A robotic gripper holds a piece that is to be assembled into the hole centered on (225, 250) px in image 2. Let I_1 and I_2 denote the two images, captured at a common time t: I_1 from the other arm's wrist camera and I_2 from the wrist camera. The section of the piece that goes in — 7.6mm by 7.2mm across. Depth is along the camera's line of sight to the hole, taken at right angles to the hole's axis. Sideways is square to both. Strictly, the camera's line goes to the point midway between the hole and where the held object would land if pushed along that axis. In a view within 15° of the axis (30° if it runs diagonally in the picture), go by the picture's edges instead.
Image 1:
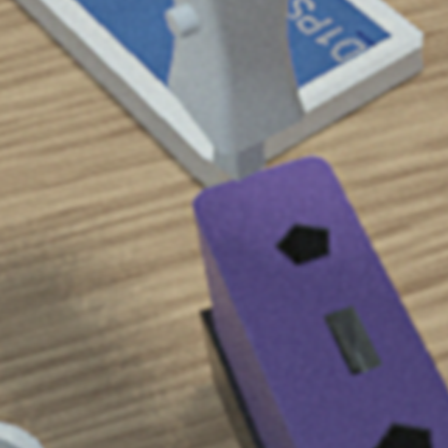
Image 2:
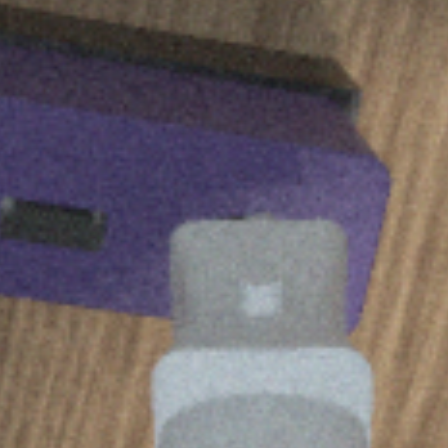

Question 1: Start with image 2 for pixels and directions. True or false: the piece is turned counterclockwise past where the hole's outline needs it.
True
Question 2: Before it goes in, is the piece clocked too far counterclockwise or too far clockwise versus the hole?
counterclockwise
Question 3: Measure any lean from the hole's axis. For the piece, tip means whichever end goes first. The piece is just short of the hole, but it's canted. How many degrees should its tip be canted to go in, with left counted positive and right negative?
+7°
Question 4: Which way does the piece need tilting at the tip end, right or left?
Left
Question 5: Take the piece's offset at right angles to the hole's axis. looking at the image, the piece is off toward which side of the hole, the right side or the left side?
the right side
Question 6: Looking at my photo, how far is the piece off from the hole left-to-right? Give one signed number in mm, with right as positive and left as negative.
+4 mm
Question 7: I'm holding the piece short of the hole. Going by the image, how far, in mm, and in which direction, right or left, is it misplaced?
4 mm, right
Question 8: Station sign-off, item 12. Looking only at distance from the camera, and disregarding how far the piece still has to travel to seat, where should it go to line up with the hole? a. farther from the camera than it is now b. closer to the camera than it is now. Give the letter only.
a
